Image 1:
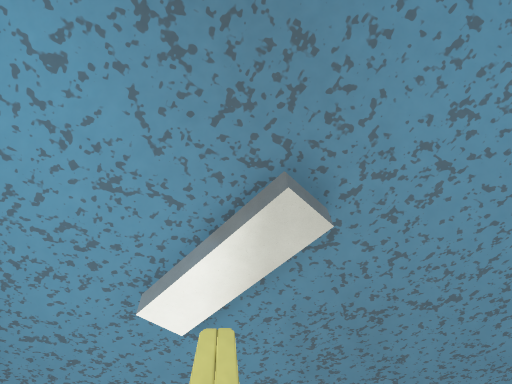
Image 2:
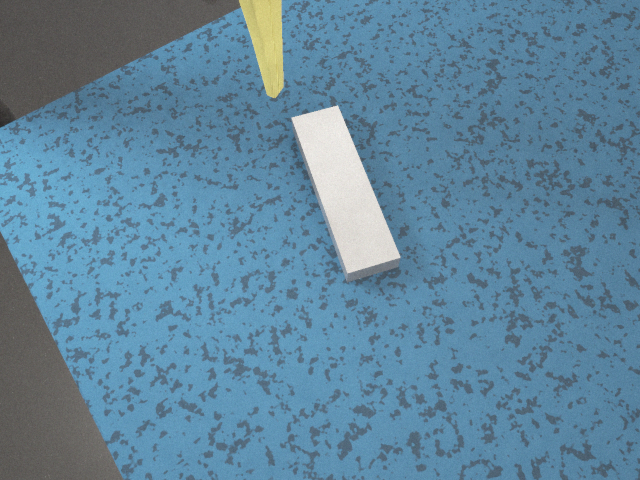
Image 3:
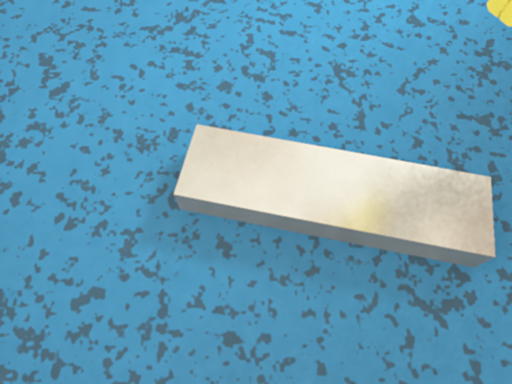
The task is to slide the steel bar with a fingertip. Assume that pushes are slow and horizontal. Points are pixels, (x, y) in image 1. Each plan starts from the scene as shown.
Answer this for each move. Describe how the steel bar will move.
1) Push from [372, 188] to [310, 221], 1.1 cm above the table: It slides along with almost no turn.
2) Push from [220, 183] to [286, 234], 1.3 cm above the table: It slides, and turns clockwise by about 20° (seen from above).
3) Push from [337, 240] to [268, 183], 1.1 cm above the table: It slides, and turns counterclockwise by about 30° (seen from above).
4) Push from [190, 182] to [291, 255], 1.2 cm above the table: It slides, and turns clockwise by about 35° (seen from above).
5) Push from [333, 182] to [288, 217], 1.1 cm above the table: It slides along with almost no turn.
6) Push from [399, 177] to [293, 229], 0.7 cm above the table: It slides along with almost no turn.
